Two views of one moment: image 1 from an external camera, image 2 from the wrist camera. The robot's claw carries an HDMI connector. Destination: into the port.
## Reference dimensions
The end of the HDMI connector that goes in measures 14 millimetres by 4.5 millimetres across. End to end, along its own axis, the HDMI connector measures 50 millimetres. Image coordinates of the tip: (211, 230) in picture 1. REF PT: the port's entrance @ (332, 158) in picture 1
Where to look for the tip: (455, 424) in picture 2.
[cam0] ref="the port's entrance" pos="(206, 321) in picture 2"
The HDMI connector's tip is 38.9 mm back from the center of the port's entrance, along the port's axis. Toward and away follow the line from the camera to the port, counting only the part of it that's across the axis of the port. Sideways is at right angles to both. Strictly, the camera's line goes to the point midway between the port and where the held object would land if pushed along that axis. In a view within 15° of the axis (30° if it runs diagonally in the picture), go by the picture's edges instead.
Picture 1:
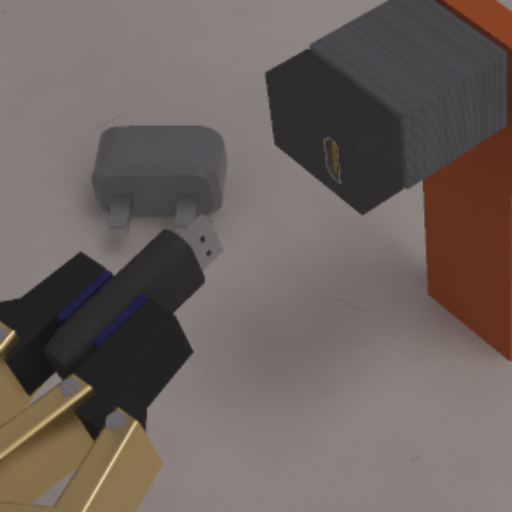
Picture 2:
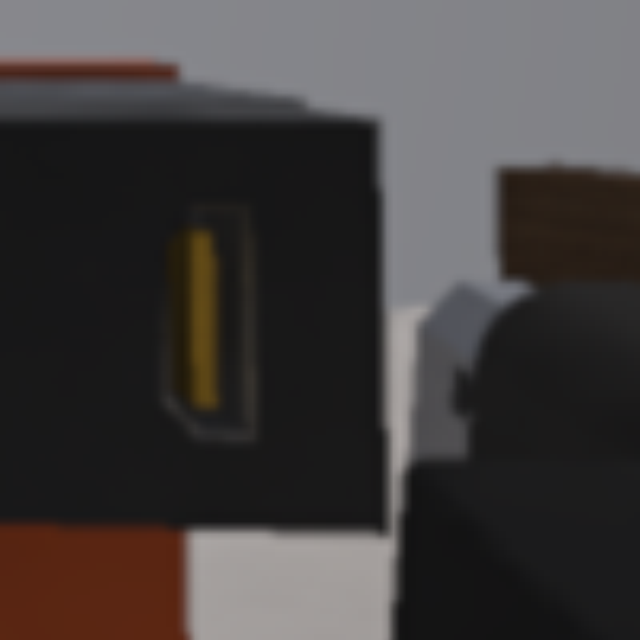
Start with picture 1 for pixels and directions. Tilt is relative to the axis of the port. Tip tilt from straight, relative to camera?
2.8° toward the camera.
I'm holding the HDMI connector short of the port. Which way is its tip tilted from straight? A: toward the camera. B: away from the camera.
A
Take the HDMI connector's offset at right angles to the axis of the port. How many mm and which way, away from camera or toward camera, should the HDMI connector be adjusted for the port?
1.1 mm away from the camera.
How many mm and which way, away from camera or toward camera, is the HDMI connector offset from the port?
1.1 mm toward the camera.
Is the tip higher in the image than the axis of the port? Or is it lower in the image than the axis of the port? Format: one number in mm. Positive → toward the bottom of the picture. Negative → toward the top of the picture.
-0.6
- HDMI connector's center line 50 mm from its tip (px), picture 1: (63, 372)
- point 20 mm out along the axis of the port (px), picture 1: (271, 196)
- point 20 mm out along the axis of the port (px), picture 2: (311, 377)
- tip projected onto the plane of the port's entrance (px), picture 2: (211, 302)
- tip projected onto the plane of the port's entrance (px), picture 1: (332, 156)
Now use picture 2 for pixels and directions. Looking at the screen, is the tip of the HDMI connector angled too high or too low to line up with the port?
Too high
